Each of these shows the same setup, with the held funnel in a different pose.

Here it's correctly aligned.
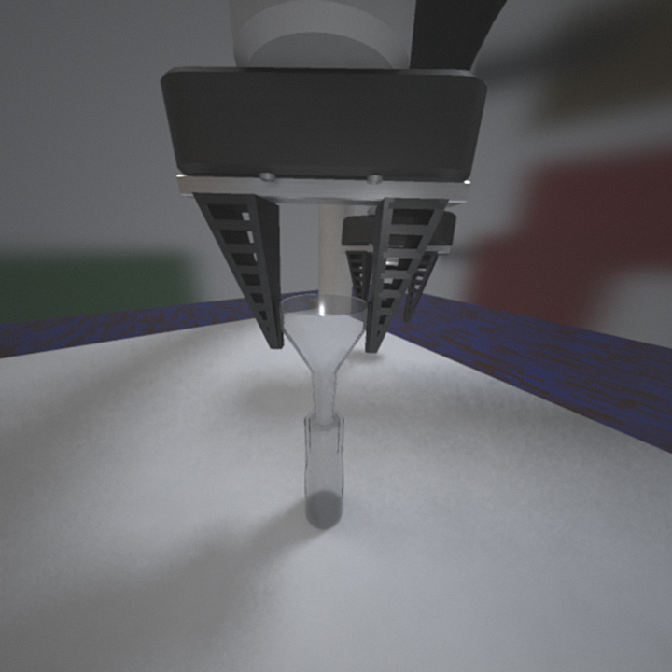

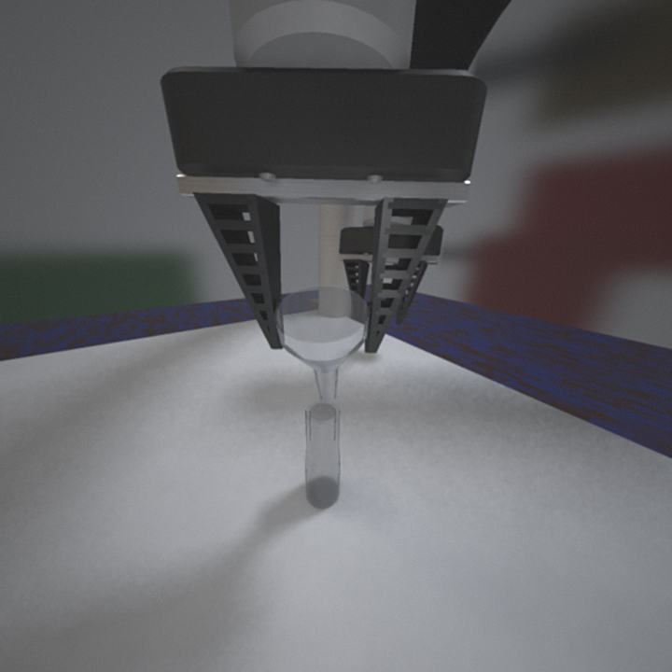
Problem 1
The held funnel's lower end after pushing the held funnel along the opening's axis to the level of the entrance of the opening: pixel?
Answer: (327, 414)

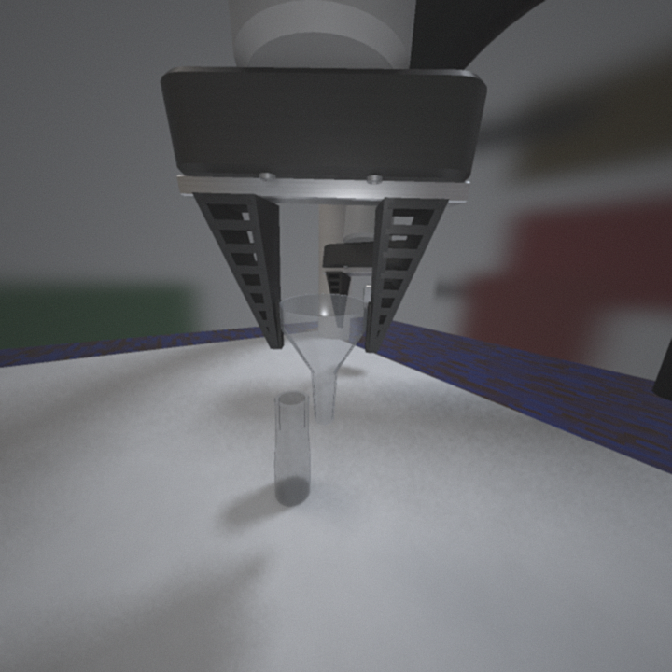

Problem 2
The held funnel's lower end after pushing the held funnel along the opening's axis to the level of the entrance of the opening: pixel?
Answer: (324, 422)

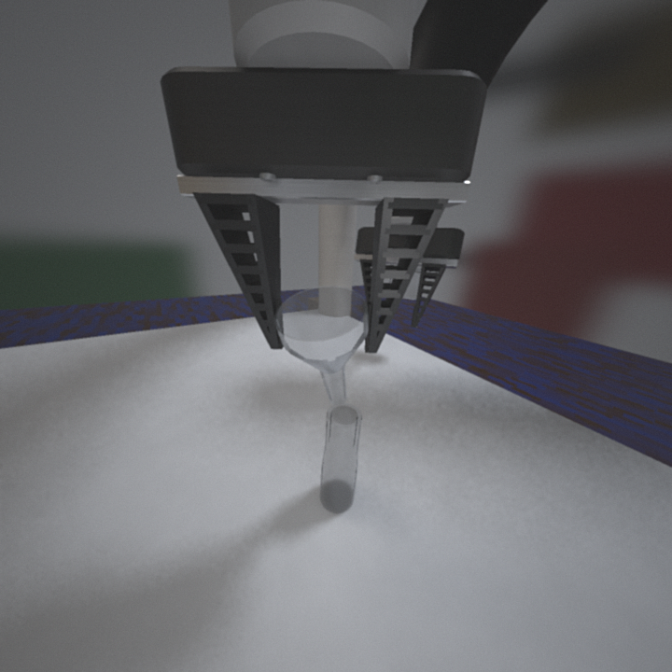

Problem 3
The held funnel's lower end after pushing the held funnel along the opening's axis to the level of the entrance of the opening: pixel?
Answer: (336, 414)

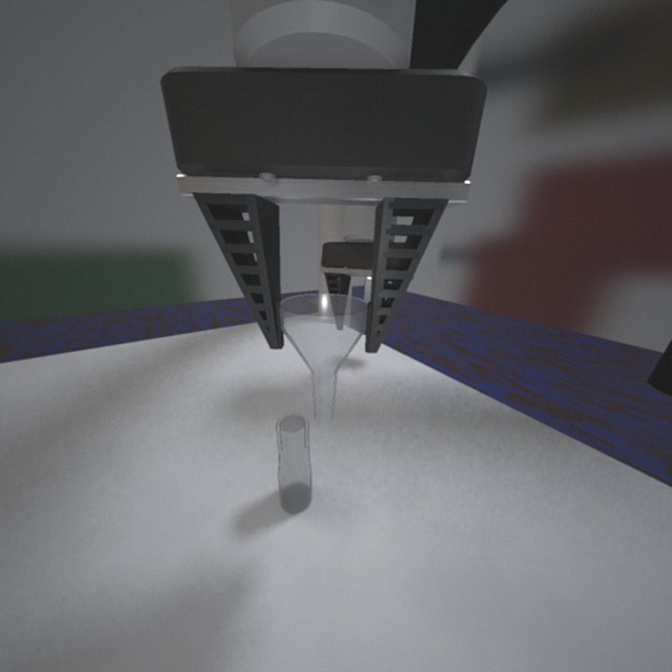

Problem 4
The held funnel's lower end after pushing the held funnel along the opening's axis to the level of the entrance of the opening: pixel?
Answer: (323, 451)

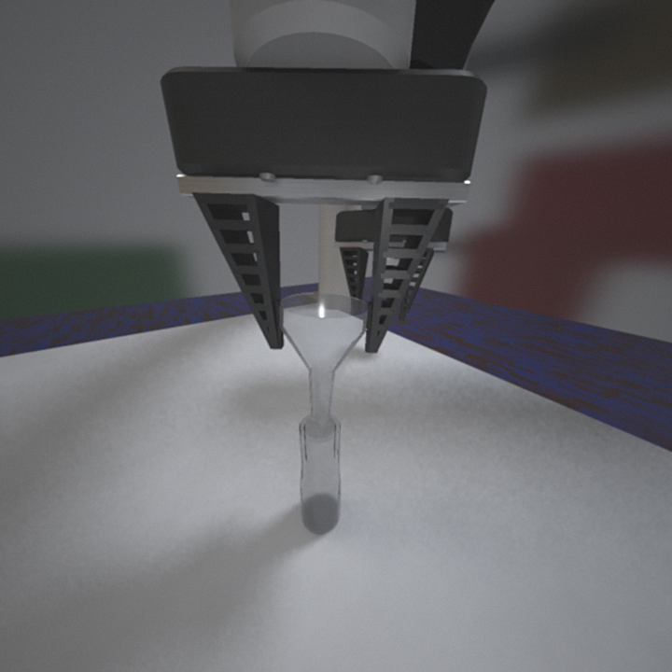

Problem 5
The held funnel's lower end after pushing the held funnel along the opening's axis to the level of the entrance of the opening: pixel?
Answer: (320, 418)
